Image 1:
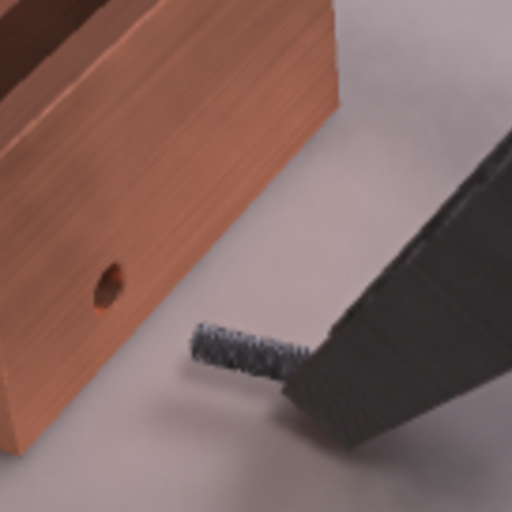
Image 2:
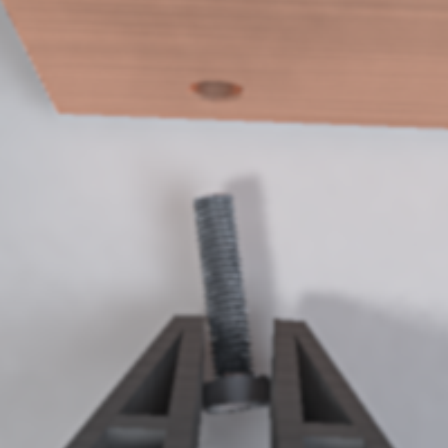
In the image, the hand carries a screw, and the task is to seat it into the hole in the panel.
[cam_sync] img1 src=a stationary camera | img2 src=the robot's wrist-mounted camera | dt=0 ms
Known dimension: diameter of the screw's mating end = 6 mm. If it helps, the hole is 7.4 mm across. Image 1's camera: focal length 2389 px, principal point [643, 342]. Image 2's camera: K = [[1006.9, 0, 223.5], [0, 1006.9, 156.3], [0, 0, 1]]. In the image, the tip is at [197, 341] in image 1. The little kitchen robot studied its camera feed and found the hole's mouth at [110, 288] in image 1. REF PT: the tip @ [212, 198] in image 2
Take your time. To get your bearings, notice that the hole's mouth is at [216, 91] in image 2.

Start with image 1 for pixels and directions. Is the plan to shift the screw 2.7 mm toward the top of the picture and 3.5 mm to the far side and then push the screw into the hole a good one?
No. That move goes the wrong way. Swing the screw's tail end 7 deg toward the bottom of the picture and 6 deg to the near side, pivoting on its tip. Move the screw 2.7 mm toward the top of the picture and 3.5 mm to the near side. Then push it straight in.

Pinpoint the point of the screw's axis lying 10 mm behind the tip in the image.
[261, 356]

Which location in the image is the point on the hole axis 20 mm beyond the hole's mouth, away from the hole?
[228, 333]

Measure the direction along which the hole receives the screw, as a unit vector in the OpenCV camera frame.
[-0.90, -0.33, 0.28]

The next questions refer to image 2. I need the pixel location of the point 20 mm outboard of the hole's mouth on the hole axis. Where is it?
[209, 231]

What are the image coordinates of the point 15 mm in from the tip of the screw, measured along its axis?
[225, 304]

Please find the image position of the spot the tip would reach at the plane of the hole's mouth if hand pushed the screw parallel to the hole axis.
[217, 102]

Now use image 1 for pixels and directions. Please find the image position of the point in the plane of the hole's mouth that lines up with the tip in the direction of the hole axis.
[114, 309]

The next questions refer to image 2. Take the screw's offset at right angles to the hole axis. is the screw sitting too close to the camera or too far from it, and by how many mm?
too far from the camera, 4.4 mm

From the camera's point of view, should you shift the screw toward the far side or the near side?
The near side
